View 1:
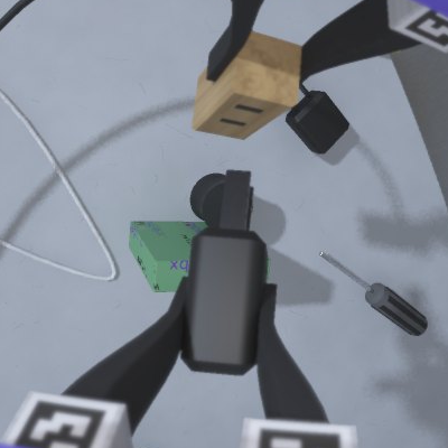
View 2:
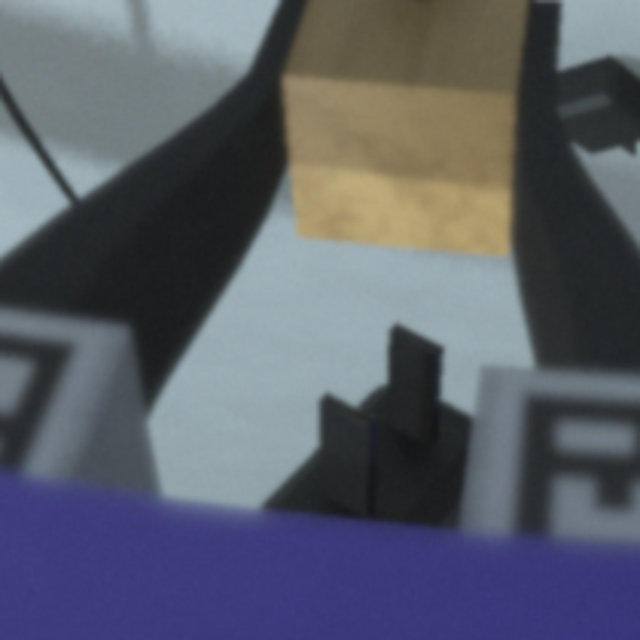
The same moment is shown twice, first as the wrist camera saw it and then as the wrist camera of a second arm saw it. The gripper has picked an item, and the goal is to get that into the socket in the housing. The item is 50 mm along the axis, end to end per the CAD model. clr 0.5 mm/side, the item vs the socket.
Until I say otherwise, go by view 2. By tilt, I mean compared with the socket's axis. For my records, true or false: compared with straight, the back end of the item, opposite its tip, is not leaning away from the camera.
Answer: True

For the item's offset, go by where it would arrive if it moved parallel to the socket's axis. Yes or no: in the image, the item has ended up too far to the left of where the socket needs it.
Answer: Yes

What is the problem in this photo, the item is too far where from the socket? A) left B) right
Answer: A

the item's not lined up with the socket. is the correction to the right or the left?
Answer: to the right

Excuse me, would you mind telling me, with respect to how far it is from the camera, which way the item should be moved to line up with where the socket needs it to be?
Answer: Farther from the camera

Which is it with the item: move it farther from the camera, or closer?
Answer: Move it farther from the camera, 11 mm.

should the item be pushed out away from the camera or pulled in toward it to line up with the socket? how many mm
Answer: pushed out away from the camera, 11 mm

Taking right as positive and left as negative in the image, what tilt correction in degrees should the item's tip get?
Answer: -3°

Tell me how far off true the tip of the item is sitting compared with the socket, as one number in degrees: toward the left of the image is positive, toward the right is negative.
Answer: -3°

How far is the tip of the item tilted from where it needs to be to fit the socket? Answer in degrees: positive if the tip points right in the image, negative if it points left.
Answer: +3°
